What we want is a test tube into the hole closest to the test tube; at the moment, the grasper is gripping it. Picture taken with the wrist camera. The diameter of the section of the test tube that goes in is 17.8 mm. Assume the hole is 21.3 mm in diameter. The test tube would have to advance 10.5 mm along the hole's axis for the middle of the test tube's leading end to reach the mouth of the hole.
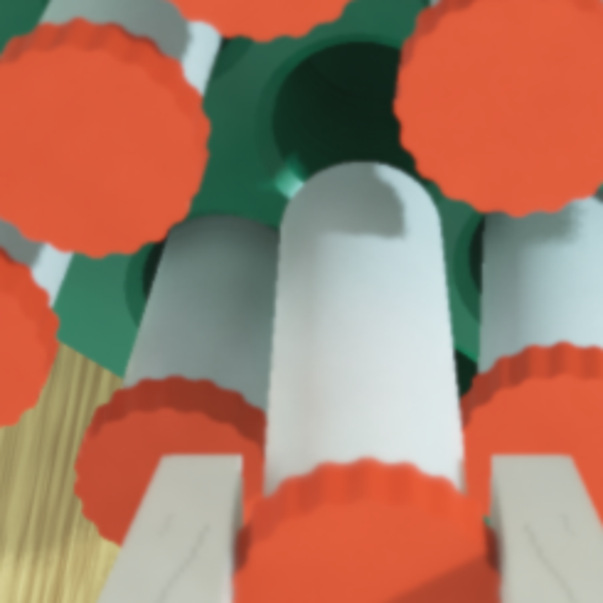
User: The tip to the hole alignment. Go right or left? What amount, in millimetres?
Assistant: 1.4 mm left
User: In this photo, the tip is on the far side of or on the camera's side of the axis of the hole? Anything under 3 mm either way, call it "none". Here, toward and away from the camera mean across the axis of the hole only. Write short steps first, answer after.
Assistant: Tip at (360, 231), hole at (362, 134)
Gap along the axis ≈ 10.5 mm
Pushed straight in, it lands at (367, 184)
Its miss has a component of 48.7 px away from the camera
Scale that way ≈ 7.61 px/mm
Offset = 48.7 / 7.61 = 6.4 mm
Answer: Far side
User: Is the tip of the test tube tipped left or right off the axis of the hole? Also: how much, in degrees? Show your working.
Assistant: Tip at (360, 231)
50 mm back along its center line: (364, 492)
If it were straight, that would be at (317, 525)
The difference has a component of 41.6 px right
At about 11.35 px/mm, that's 41.6 / 11.35 = 3.7 mm
Its tail end leans asin(3.7 / 50) = 4° that way, so its tip points left
Answer: 4° left
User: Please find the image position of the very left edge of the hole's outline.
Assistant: (270, 119)
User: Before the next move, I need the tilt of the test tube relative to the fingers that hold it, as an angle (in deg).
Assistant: 1
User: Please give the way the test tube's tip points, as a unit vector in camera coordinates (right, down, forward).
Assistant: [-0.01, -0.53, 0.85]
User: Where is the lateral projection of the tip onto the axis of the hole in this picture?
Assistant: (355, 179)
